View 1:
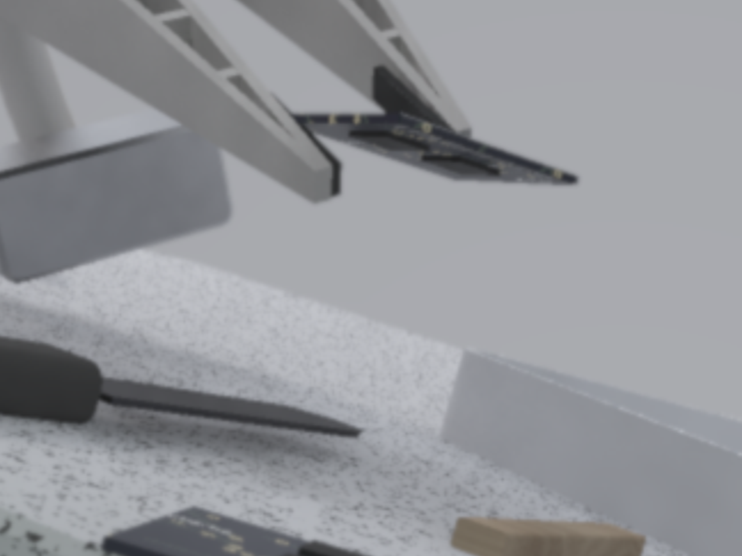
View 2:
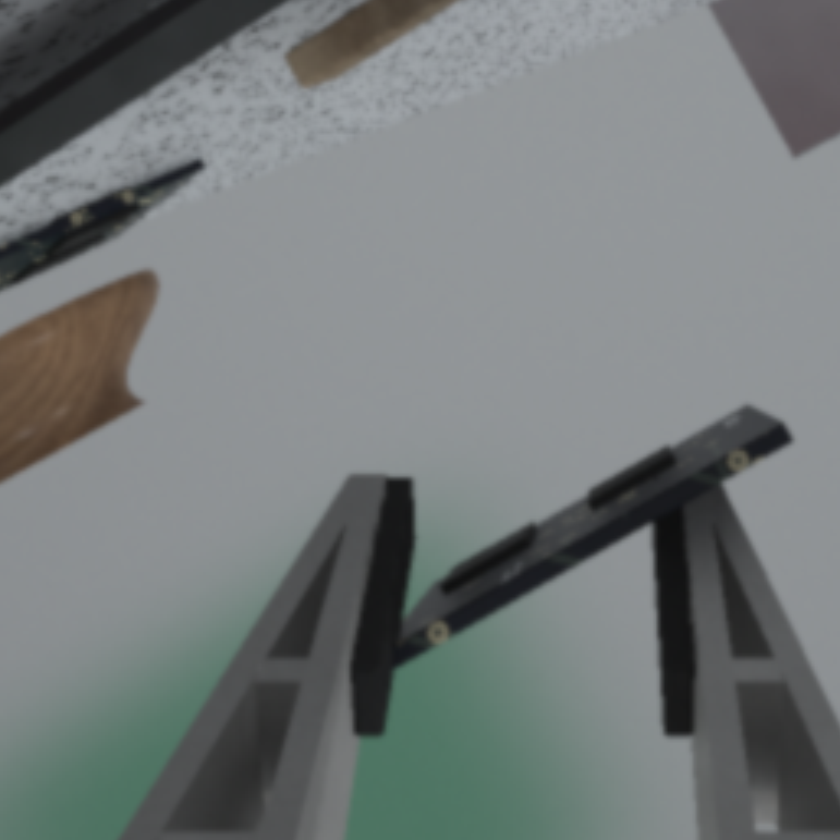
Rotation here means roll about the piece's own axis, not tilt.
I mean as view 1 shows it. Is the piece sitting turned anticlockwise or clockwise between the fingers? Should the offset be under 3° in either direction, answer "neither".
Clockwise

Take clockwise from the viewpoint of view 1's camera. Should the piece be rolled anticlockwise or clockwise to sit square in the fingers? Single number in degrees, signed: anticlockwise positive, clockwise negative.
29
